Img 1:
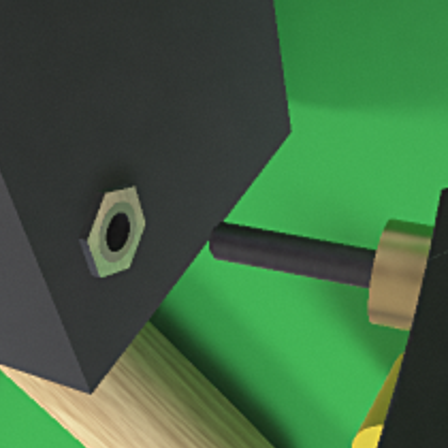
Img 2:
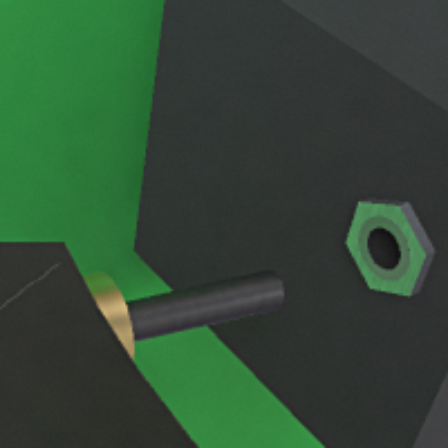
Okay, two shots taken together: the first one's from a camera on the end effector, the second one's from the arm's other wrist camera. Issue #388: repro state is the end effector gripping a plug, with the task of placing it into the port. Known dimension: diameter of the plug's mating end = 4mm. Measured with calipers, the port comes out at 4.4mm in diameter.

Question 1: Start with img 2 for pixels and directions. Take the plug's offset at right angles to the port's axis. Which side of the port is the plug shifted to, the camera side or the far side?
The far side, 1.8 mm.

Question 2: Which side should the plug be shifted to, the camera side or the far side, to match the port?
The camera side, 1.8 mm.

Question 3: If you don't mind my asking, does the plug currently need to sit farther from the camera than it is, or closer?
closer

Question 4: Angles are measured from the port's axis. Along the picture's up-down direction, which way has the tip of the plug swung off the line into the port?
Downward

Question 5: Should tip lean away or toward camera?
away

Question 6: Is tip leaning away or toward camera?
toward
